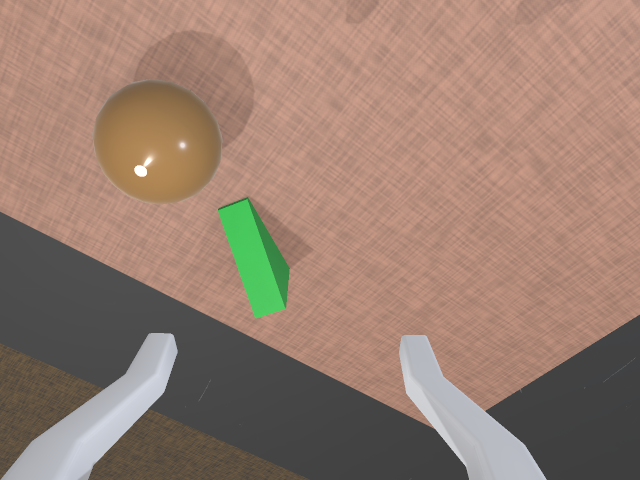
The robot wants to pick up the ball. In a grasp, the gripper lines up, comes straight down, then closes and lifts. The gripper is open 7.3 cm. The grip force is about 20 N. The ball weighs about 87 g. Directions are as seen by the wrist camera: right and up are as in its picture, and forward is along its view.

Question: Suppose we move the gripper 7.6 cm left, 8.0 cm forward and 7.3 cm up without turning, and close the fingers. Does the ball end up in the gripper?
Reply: No.

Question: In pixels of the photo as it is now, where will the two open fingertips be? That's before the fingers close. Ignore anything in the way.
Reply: [72, 161] and [219, 162]

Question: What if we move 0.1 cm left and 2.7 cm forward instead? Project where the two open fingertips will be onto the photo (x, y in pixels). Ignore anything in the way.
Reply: [194, 328] and [385, 329]

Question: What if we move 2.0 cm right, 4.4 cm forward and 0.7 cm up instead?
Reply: [257, 303] and [430, 304]

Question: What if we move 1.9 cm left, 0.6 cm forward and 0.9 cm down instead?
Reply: [125, 366] and [341, 367]

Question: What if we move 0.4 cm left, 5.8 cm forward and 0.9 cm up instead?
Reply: [208, 295] and [369, 296]
